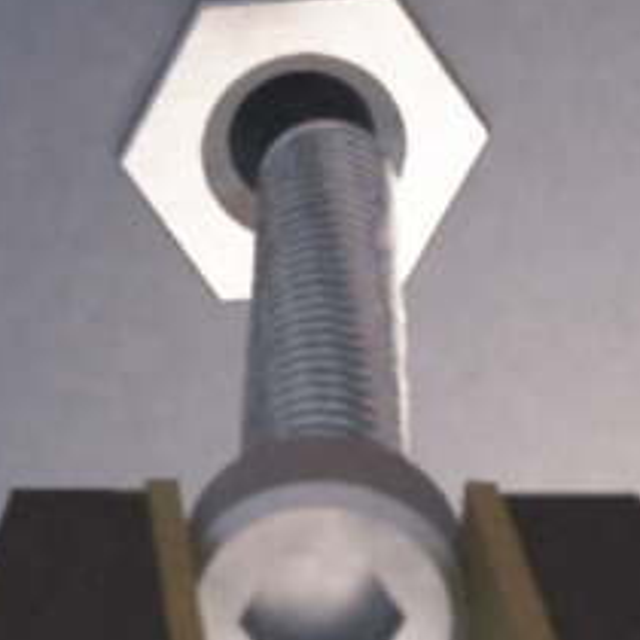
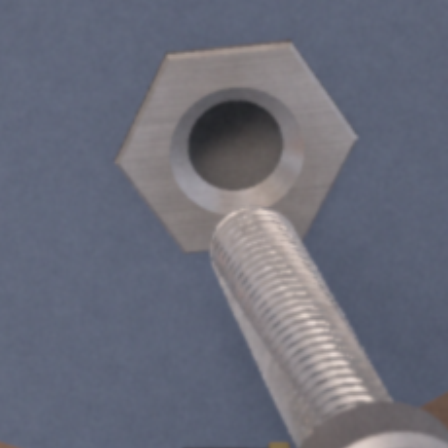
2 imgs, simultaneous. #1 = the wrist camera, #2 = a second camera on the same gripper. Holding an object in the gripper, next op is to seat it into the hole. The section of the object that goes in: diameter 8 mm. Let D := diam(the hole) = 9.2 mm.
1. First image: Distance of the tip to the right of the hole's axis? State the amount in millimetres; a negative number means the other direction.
0.9
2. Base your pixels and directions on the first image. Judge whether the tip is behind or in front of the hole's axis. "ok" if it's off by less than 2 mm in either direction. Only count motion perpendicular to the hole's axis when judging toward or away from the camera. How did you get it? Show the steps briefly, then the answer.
The first image: tip at [327, 181], hole at [304, 149]
The second image: tip at [251, 245], hole at [237, 152]
Let g be the gap along the axis, d the offset away from the first image's camera, and s the offset to the right in the first image
s ≈ 0.9 mm
In the first image it looks 2.1 mm out along the axis: 0.38 g + 0.92 d - 0.01 s = 2.1
In the second image it looks 8.3 mm out along the axis: 0.34 g - 0.94 d + 0.01 s = 8.3
Solving: g = 14.3 mm, d = -3.6 mm
Final answer: In front
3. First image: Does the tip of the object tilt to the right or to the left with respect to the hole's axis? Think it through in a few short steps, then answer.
Tip at [327, 181]
30 mm back along its center line: [324, 417]
If it were straight, that would be at [386, 419]
The difference has a component of 60.5 px to the left
At about 21.0 px/mm, that's 60.5 / 21.0 = 2.9 mm
Its back end leans asin(2.9 / 30) = 6° that way, so its tip points to the right
Final answer: Right
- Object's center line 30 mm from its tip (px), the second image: [328, 393]
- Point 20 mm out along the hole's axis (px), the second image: [257, 229]
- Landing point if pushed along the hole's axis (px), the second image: [237, 189]
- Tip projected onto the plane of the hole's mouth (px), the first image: [304, 93]
